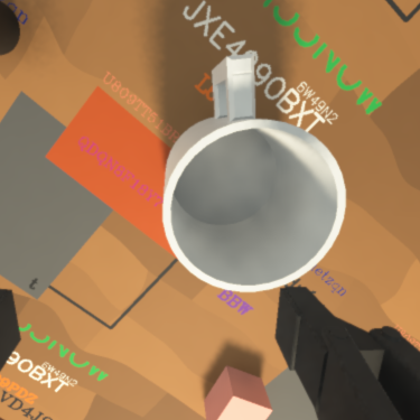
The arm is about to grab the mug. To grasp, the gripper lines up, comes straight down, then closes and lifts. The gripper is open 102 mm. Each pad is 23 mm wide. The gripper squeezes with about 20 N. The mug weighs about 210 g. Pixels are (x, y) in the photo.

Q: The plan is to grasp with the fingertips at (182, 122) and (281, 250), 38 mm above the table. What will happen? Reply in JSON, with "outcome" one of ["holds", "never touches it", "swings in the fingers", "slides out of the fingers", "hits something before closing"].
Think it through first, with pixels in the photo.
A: Way in: clear.
The fingers overlap it by 42 mm from their tips.
Width at the pads: 82 mm
Once gripped, the pads press on it head-on.
Weight: about 210 g
Center of mass: (231, 177), 4 mm horizontally from the middle of where it's gripped
The pads can hold that.
Answer: {"outcome": "holds"}
